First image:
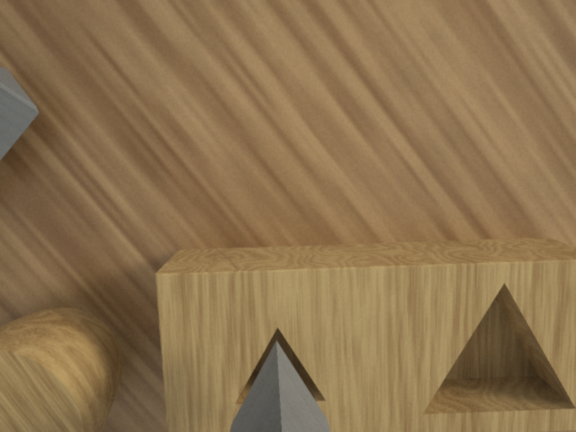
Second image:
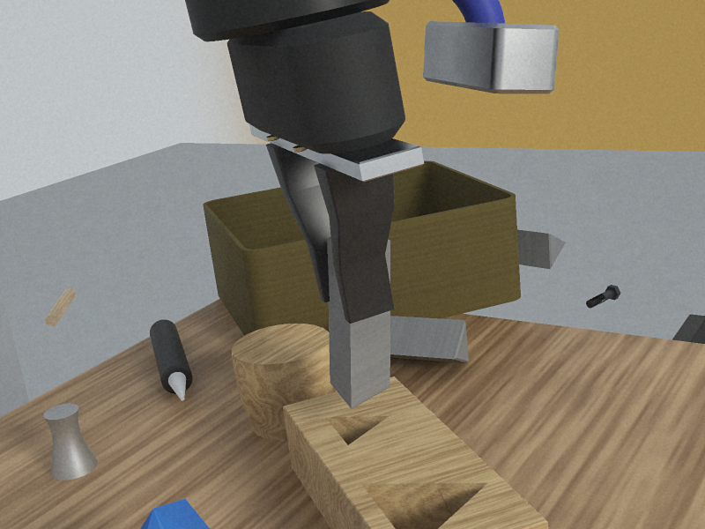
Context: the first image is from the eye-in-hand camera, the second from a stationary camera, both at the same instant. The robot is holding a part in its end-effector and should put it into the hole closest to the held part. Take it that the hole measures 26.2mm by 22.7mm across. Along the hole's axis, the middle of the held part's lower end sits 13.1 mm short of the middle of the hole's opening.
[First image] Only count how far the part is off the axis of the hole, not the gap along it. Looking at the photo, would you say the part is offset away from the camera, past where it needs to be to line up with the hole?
No
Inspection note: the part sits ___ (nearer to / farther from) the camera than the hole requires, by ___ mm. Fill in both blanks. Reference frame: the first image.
Nearer to, 3 mm
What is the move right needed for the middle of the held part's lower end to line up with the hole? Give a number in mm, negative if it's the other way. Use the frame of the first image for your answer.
0
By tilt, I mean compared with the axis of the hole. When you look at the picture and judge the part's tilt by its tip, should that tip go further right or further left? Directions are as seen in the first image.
The tip should go further right.
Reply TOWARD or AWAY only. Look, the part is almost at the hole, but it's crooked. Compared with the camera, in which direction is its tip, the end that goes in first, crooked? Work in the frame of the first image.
AWAY
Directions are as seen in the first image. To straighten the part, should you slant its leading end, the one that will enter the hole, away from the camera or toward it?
toward
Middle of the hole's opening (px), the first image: (279, 377)
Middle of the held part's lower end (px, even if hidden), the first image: (278, 393)
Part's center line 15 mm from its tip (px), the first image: (279, 423)
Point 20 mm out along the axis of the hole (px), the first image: (279, 419)
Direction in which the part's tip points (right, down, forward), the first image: [-0.04, -0.06, 1.00]
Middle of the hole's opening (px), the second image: (354, 425)
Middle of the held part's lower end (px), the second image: (357, 394)
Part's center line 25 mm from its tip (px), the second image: (356, 336)
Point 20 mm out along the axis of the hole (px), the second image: (348, 380)
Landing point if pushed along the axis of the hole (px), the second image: (360, 423)
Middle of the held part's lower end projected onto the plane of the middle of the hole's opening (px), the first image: (278, 368)
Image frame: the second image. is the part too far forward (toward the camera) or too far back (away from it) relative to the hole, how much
too far back, 1 mm
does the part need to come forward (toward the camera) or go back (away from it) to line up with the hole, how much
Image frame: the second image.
forward, 1 mm
